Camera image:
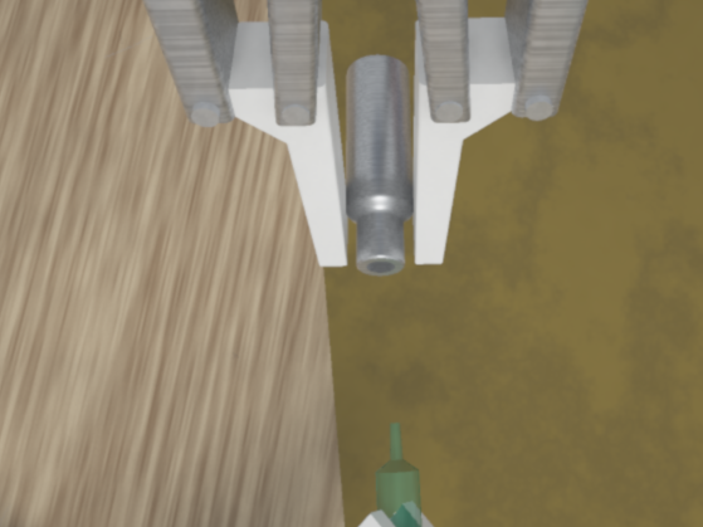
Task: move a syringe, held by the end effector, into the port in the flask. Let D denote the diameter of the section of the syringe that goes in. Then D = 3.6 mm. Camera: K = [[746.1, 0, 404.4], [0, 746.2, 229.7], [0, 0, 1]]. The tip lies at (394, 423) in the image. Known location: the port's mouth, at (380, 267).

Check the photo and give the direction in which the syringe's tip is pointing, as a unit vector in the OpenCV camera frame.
[-0.05, -0.97, 0.24]

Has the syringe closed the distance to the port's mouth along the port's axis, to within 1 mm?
No

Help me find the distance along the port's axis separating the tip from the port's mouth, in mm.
21.4

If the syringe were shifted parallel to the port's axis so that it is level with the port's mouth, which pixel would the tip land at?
(393, 349)

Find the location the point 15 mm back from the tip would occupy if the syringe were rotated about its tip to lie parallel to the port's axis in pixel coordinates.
(396, 478)

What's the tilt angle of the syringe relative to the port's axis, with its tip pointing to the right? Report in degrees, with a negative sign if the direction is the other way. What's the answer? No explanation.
-2

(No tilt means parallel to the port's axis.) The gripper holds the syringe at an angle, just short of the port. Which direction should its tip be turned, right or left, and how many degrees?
Right, 2 degrees

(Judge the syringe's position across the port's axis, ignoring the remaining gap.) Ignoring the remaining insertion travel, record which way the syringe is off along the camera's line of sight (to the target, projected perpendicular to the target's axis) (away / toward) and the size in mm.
Away, 60.1 mm

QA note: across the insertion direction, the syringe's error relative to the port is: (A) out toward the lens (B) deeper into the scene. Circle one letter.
B

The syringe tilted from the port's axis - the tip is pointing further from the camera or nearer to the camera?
Nearer

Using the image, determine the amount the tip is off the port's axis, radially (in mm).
60.2

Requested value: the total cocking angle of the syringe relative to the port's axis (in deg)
13
